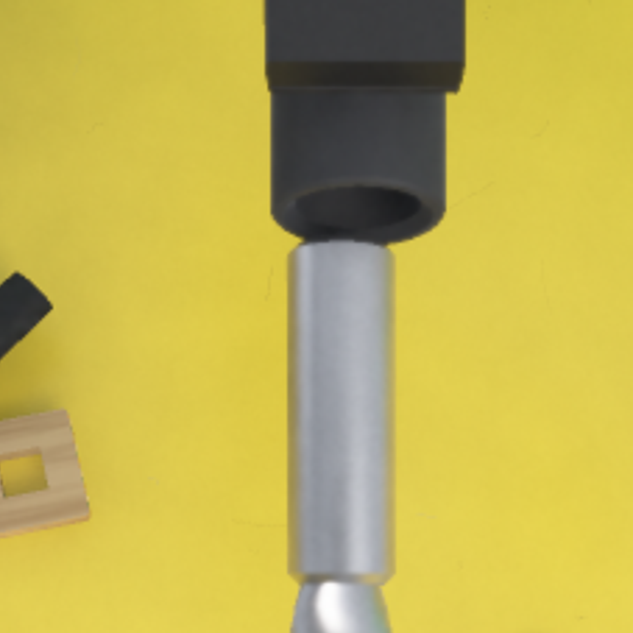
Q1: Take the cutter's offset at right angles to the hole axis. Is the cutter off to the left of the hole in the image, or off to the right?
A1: It's off to the left.

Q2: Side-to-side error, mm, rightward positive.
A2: -1.9 mm

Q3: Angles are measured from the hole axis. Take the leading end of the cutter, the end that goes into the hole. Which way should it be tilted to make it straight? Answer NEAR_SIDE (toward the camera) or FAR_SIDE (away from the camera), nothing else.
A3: FAR_SIDE

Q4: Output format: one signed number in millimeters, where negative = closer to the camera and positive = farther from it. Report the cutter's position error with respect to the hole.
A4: 6.7

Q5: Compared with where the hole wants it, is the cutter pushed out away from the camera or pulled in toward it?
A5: Pushed out
